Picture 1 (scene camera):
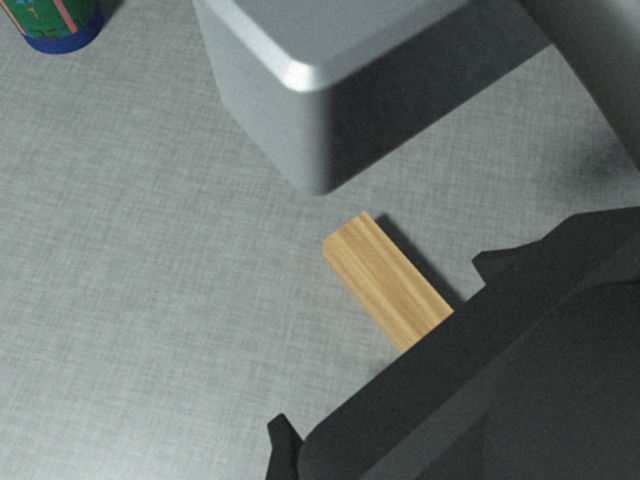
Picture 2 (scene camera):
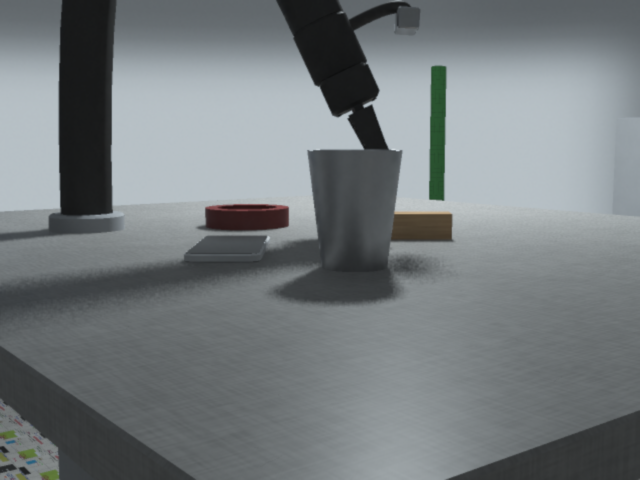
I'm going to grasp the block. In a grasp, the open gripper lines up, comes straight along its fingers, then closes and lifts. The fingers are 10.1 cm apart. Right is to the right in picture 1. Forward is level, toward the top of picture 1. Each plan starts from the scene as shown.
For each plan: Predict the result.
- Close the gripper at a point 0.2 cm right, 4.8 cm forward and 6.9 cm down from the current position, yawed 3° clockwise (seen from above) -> It's held firmly, and lifts cleanly.
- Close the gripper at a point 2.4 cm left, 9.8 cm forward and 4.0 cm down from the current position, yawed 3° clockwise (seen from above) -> The fingers miss it, and close on air.
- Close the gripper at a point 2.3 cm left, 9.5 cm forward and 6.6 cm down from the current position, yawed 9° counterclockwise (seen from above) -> It slips out as the fingers close.
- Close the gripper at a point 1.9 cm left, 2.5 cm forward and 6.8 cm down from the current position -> A finger hits the block on the way in.
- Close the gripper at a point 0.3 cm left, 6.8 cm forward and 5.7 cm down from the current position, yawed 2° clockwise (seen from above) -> It's held firmly, and lifts cleanly.
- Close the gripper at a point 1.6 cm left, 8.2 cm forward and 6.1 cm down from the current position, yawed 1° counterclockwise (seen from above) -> It's held firmly, and lifts cleanly.
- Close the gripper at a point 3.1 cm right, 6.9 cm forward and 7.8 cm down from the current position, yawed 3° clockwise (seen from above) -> It's held firmly, and lifts cleanly.
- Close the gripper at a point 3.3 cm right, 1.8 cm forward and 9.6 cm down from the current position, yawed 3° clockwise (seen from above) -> A finger hits the table on the way in.
